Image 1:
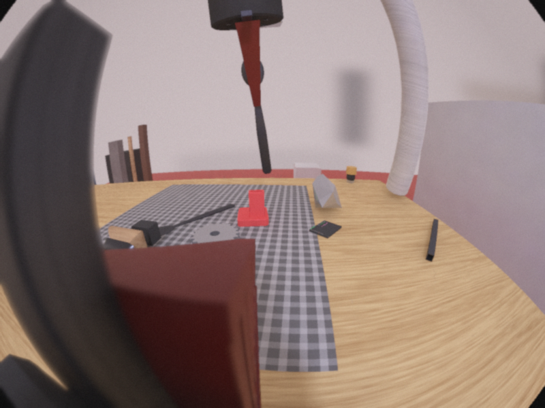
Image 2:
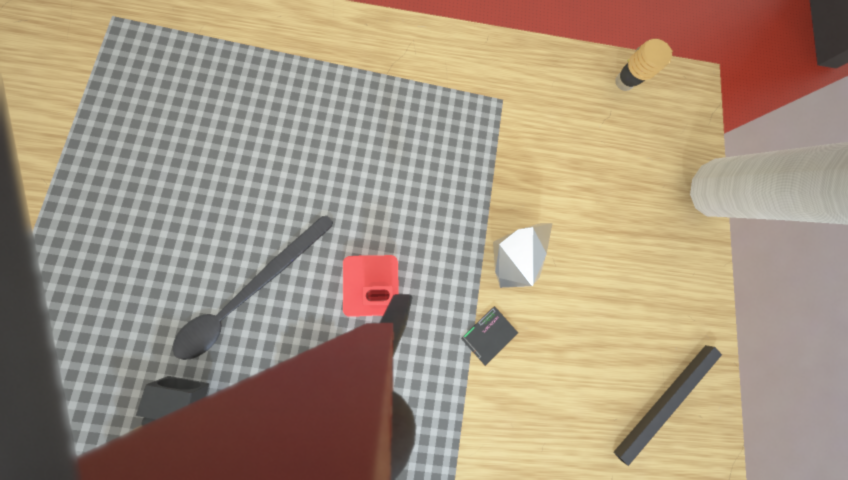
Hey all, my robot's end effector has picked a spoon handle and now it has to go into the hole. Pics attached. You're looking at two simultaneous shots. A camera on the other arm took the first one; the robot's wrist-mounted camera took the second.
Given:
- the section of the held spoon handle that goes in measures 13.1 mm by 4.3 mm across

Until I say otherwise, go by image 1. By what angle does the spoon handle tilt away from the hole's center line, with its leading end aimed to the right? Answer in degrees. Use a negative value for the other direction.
7
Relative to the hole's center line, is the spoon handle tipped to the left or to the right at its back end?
left
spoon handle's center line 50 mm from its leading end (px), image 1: (262, 139)
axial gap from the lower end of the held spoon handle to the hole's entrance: 25.9 mm
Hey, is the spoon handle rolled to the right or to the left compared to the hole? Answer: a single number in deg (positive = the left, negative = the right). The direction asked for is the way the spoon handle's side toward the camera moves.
1
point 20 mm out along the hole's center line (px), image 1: (255, 177)
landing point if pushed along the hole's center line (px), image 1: (267, 190)
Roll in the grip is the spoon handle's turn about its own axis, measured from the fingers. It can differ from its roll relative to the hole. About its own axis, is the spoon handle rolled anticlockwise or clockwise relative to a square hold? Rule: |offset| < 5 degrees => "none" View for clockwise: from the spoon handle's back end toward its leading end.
none
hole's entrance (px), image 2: (377, 295)
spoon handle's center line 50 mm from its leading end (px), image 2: (395, 317)
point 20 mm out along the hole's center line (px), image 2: (377, 295)
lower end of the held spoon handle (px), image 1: (267, 173)
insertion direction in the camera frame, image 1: [0.01, 0.93, 0.36]
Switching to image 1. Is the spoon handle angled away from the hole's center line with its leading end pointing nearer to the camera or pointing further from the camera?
further
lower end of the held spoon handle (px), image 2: (402, 296)
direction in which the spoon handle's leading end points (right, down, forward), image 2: [0.02, -0.05, 1.00]
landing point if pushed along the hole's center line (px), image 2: (400, 295)
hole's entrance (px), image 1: (256, 191)
